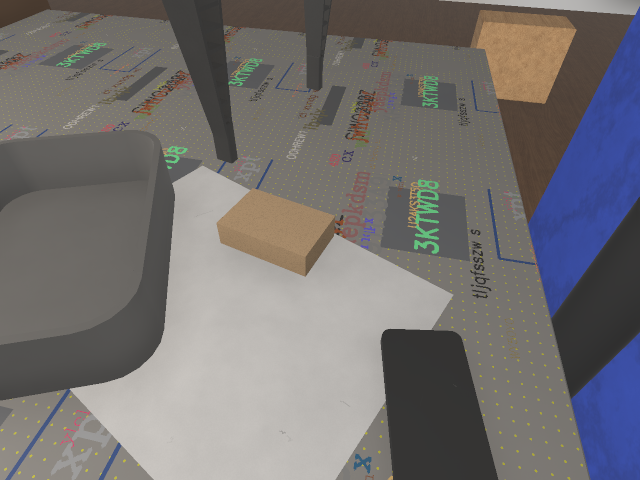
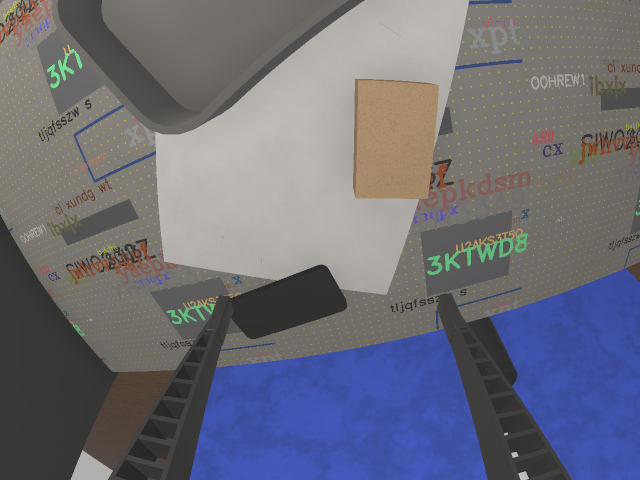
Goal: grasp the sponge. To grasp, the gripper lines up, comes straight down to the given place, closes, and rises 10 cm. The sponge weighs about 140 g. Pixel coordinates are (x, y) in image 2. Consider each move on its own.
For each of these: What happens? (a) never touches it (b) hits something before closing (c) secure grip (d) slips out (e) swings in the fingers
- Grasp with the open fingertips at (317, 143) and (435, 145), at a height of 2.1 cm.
d
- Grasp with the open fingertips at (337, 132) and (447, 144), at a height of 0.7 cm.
d
